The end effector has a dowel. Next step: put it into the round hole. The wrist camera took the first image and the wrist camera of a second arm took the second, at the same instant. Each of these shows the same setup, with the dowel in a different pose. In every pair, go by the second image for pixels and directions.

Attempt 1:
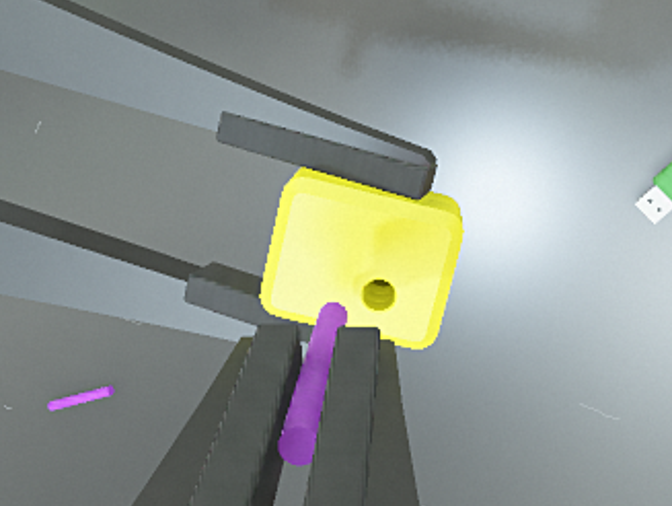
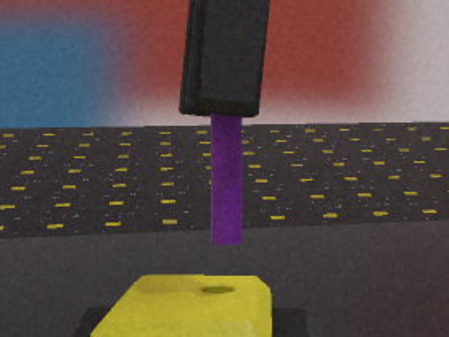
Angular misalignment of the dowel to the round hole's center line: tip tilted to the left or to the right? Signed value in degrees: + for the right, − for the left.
0
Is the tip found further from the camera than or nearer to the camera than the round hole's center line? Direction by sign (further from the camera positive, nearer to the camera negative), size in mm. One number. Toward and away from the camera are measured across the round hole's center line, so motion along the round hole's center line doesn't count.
-7.0
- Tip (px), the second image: (226, 242)
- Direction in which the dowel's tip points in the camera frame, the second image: [0.00, 1.00, 0.04]

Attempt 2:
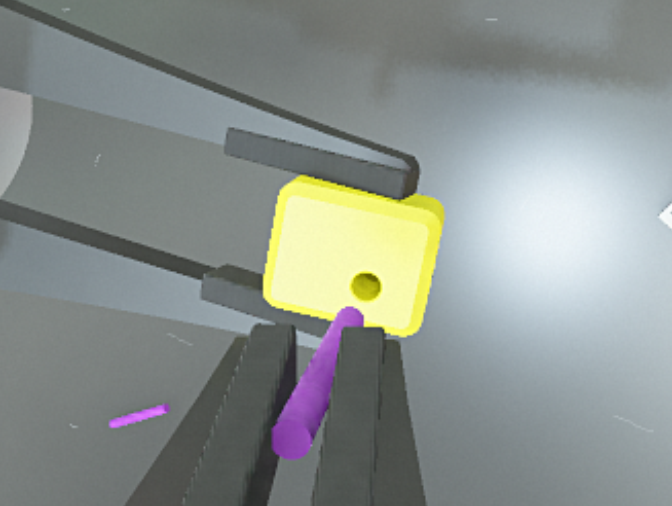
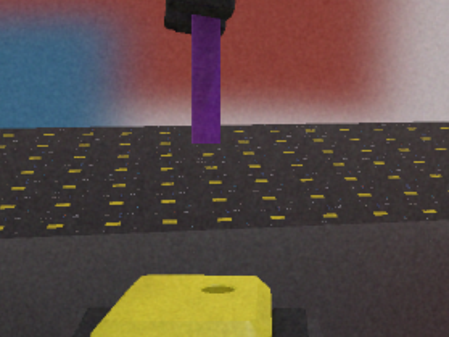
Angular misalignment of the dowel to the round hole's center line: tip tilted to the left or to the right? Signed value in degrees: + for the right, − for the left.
0
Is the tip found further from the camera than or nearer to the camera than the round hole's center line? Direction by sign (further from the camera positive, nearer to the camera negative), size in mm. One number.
+0.9
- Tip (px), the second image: (206, 143)
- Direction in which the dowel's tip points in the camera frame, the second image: [-0.01, 1.00, 0.06]

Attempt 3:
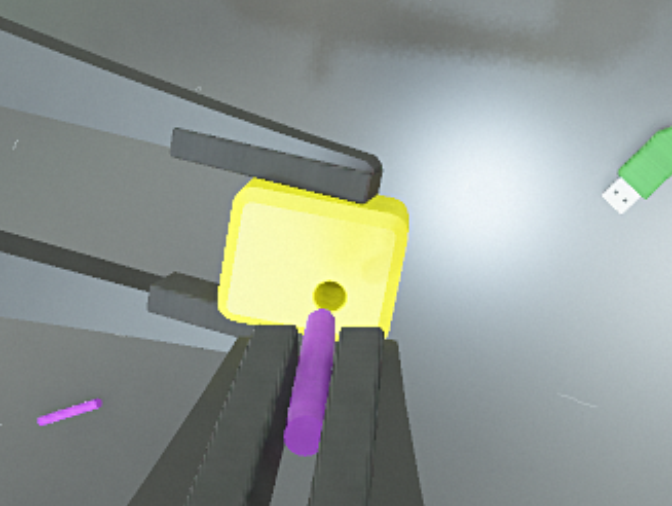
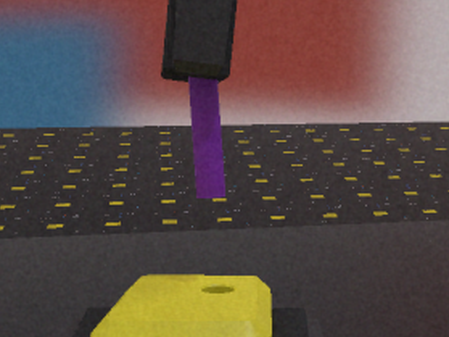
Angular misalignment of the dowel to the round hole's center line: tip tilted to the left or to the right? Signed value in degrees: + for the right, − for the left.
+4
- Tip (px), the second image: (211, 197)
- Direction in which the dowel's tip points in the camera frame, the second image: [0.07, 1.00, 0.01]
